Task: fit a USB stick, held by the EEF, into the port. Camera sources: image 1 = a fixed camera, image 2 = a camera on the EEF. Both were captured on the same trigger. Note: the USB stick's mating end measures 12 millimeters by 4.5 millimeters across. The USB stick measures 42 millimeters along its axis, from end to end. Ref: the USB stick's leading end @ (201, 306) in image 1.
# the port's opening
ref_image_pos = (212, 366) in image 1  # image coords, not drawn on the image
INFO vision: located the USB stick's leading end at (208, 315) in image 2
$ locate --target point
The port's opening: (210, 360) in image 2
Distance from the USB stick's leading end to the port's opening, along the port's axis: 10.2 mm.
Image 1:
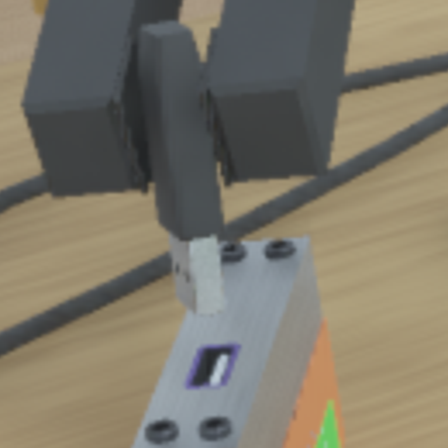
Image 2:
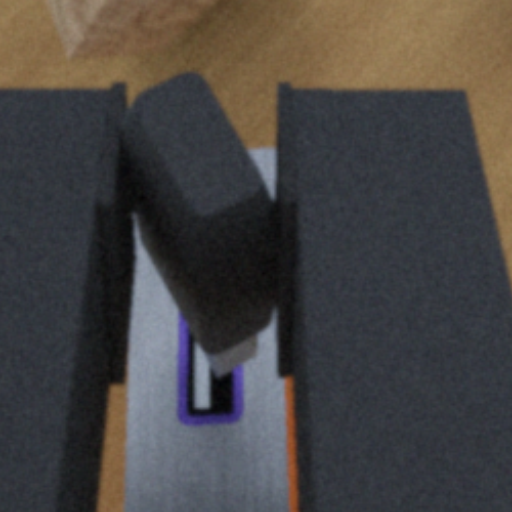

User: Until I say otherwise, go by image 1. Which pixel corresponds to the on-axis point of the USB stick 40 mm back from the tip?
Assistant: (167, 43)
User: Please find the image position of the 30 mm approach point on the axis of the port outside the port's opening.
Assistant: (179, 185)
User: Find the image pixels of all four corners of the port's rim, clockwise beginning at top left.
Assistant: (204, 348), (235, 346), (221, 384), (189, 386)
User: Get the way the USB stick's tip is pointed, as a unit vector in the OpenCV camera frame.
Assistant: [0.17, 0.94, 0.29]
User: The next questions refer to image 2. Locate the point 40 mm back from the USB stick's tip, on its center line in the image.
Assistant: (198, 154)
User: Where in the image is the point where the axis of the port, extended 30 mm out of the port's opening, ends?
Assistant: (205, 210)
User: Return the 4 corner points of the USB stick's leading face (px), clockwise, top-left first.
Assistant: (159, 275), (200, 254), (258, 355), (217, 378)
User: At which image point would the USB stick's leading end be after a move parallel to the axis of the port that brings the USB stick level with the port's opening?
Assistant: (210, 360)
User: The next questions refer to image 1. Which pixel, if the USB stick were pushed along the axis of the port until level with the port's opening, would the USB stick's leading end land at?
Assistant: (212, 366)
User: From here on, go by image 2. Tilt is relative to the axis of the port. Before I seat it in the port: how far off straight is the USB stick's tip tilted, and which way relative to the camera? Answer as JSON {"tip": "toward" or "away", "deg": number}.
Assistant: {"tip": "away", "deg": 10.4}
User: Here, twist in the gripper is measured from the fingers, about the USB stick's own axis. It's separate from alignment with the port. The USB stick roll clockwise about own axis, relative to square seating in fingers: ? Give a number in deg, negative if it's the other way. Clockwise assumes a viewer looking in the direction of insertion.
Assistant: -28.0
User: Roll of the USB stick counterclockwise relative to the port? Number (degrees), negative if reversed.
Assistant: +27.1
